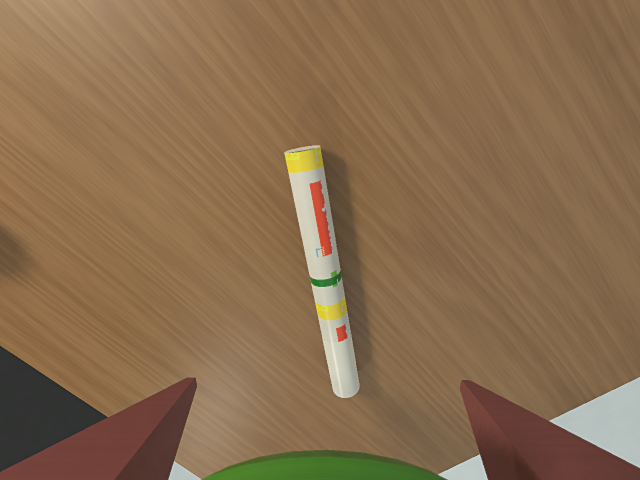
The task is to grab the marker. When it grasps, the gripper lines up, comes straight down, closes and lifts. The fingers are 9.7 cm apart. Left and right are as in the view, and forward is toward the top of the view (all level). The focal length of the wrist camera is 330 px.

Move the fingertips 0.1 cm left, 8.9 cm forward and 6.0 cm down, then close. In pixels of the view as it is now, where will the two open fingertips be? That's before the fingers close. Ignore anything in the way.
(215, 117) and (440, 115)

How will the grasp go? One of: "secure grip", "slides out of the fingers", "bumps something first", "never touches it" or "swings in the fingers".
never touches it

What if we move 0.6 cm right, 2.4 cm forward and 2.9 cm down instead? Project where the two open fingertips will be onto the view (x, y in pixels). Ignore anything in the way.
(227, 284) and (458, 285)

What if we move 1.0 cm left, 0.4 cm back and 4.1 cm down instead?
(207, 322) and (406, 323)

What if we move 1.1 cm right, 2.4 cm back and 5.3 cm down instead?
(258, 339) and (437, 340)

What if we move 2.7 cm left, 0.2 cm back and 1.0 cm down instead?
(139, 365) and (381, 367)

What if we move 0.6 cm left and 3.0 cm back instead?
(192, 437) and (433, 441)

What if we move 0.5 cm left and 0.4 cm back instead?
(184, 388) and (444, 391)

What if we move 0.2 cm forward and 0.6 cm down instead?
(200, 366) and (455, 368)

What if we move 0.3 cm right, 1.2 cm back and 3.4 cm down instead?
(231, 345) and (435, 347)
